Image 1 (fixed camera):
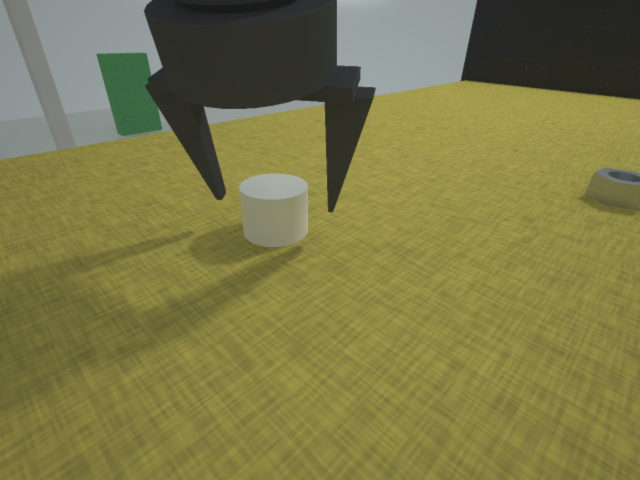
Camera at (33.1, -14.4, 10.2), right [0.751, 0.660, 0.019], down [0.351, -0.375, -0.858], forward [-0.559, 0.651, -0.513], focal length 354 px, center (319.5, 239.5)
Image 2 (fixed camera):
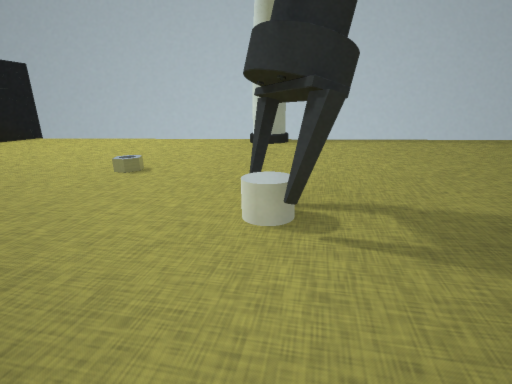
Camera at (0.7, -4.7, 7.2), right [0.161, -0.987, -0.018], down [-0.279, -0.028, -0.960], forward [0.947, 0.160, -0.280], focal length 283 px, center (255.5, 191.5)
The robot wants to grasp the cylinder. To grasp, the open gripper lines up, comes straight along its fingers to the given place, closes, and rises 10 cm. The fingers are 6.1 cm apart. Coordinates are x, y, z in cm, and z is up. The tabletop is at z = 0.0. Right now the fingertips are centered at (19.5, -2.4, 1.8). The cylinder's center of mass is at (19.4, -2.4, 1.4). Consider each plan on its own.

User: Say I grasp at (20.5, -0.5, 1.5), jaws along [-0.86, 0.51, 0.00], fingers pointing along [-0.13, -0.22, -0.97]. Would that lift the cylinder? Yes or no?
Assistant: No

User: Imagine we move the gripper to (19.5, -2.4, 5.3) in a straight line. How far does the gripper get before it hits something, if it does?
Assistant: All the way

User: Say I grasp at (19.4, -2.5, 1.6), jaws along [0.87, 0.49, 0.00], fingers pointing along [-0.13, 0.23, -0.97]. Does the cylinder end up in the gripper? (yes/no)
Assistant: yes

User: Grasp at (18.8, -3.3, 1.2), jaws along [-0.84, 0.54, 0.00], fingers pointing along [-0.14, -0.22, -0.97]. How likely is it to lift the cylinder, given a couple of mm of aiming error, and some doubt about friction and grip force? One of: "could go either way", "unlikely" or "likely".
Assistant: likely

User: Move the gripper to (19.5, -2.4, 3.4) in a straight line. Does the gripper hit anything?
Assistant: No.

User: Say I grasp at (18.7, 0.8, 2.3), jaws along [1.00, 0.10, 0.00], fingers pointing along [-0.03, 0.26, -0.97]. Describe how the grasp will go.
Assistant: The fingers miss it, and close on air.

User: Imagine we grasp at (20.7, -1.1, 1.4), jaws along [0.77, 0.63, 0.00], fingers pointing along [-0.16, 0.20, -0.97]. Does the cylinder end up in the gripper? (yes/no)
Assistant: no

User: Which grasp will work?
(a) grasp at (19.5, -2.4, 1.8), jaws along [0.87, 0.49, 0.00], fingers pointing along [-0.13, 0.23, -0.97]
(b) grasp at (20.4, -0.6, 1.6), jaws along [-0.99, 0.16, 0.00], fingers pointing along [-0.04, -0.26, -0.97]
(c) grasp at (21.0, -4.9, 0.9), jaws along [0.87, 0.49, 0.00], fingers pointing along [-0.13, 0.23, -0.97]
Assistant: (a)

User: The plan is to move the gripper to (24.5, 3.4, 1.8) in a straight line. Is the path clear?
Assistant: No

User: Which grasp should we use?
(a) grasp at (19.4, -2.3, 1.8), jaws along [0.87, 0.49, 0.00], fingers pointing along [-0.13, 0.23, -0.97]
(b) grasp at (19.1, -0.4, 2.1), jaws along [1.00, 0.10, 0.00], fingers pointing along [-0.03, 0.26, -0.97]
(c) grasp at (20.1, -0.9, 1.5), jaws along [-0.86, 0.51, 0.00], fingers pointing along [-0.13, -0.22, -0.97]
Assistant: (a)
